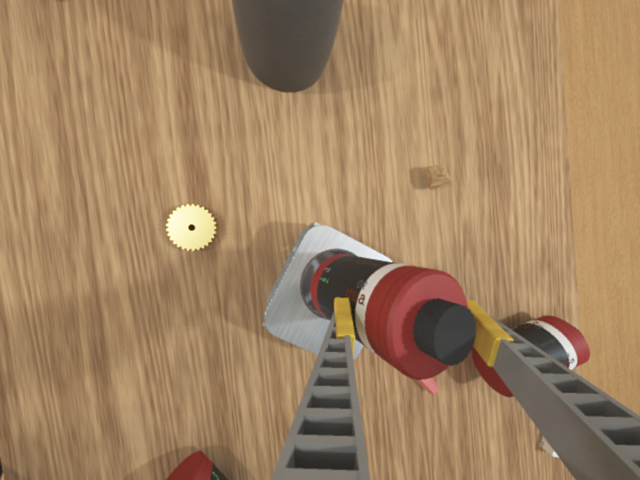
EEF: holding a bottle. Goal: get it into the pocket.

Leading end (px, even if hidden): (340, 286)
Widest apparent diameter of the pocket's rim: 68 px
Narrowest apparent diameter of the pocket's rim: 65 px
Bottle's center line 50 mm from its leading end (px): (376, 301)
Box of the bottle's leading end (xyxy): [312, 256, 365, 316]
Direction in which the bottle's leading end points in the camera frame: [-0.41, -0.03, 0.91]
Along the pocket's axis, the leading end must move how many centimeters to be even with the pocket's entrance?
Can't tell exactly at this size: probably 0.00 to 1.20 cm. A closer look would help.
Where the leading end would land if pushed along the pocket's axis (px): (337, 284)
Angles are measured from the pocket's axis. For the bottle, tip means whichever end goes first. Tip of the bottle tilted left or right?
Left
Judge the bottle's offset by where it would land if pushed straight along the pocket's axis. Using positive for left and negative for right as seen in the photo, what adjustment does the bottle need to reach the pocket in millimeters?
+1.5 mm
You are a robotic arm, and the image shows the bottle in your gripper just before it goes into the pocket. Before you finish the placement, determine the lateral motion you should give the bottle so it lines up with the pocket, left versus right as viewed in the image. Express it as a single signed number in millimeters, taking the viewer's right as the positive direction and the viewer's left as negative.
-1.5 mm
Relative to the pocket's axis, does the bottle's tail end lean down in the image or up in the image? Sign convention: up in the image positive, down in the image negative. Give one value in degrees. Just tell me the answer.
-1
